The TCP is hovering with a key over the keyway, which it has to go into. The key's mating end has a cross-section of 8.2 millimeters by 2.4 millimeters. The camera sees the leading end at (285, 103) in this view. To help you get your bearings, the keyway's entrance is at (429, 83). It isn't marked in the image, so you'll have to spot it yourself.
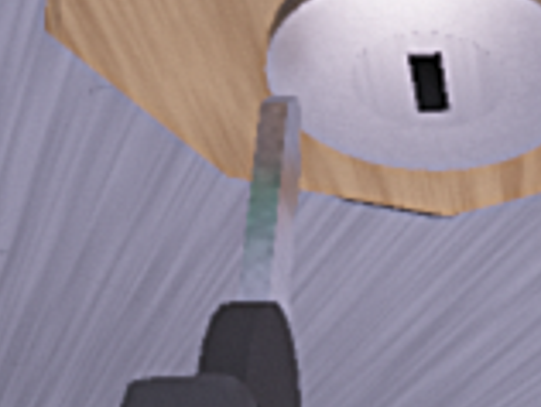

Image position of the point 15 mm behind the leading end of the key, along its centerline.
(271, 248)

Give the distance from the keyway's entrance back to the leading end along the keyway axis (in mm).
2.4

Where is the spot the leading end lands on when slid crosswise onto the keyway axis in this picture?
(428, 104)

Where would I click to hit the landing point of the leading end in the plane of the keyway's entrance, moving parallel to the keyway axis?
(288, 82)
